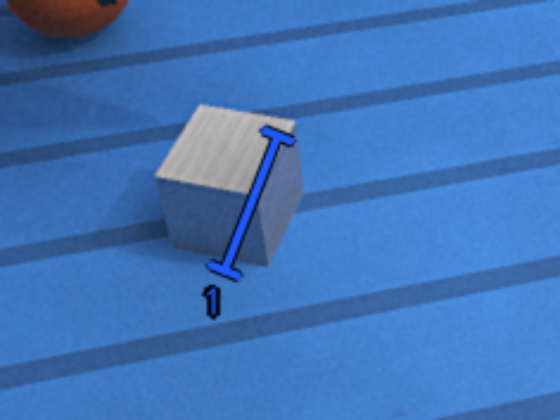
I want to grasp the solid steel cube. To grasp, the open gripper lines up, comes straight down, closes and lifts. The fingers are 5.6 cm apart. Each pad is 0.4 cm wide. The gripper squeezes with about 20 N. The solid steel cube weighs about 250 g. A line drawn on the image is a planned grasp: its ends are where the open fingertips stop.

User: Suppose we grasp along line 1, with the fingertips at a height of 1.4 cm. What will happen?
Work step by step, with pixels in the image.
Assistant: Open fingertips: (224, 270) and (277, 135)
Way in: clear.
The fingers overlap it by 1.8 cm from their tips.
Width at the pads: 3.2 cm
Once gripped, the pads press on it about 5° from head-on.
Weight: about 250 g
Center of mass: (233, 184), 0.7 cm horizontally from the middle of where it's gripped
The pads can hold that.
Answer: It's held firmly, and lifts cleanly.
